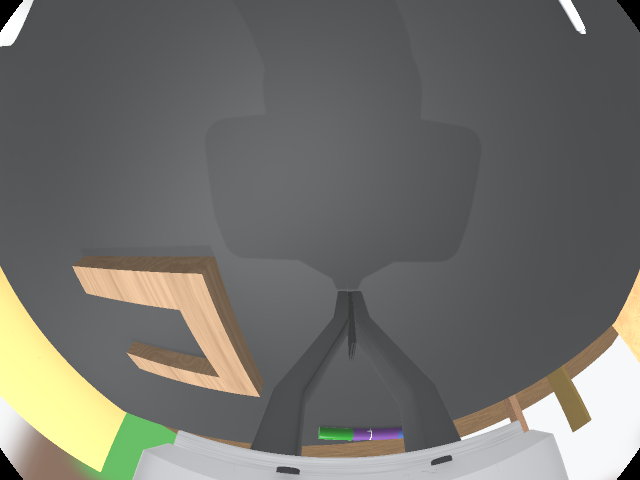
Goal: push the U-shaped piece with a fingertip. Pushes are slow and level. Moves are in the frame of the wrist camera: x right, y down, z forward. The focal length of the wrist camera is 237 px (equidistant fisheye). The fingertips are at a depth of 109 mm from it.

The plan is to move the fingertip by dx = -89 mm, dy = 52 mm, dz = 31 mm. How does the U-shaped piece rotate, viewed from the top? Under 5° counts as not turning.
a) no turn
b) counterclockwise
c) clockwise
c

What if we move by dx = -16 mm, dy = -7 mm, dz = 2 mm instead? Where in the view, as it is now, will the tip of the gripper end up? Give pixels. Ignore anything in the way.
(315, 285)

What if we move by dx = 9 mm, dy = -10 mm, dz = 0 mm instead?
(368, 280)

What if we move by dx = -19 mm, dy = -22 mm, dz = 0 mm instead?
(309, 254)
